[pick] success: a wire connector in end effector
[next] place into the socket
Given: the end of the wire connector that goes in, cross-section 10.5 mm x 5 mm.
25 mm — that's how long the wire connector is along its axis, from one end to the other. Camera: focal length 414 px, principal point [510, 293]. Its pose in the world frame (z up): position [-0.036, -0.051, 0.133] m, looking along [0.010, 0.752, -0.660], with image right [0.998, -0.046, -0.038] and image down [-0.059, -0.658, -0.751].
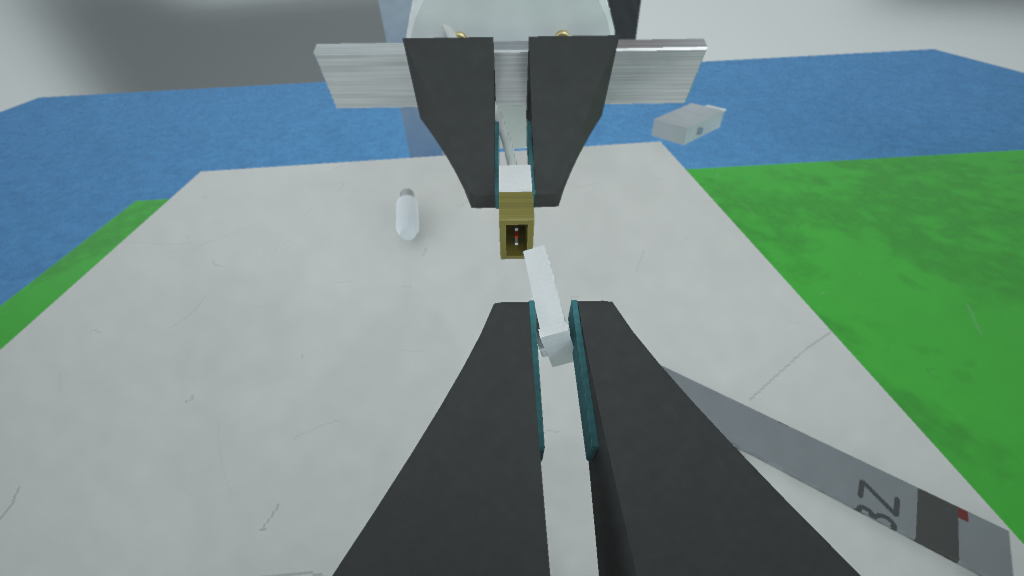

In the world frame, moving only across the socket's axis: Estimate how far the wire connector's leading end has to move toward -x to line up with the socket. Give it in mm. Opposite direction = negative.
+5.0

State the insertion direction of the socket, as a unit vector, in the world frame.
[0.03, 0.99, 0.17]

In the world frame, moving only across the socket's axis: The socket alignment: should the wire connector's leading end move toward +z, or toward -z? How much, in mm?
-z, 2.1 mm

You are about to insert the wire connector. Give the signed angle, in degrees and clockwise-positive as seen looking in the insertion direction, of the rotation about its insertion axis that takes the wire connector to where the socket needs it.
+15°

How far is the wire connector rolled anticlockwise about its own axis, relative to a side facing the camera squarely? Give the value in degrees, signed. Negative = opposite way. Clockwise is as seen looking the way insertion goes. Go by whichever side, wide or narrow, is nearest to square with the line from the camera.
+3

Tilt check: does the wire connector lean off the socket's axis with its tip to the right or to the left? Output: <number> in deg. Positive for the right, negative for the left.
-6

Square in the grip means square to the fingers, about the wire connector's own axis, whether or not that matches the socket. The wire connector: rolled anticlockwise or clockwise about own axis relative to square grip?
anticlockwise

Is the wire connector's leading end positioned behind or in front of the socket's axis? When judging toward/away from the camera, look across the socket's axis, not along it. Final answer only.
in front

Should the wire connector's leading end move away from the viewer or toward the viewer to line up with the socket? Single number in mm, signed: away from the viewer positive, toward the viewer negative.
+1.9
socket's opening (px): [516, 240]
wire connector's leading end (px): [538, 262]
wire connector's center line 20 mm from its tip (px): [555, 330]
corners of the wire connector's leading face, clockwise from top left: [523, 250], [543, 244], [552, 273], [533, 279]
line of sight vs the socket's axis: 44 deg
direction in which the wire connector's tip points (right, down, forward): [-0.13, -0.75, 0.65]
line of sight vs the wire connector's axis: 46 deg
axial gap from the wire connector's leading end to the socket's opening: 9.8 mm
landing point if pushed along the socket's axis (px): [536, 234]
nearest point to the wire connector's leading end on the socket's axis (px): [517, 269]
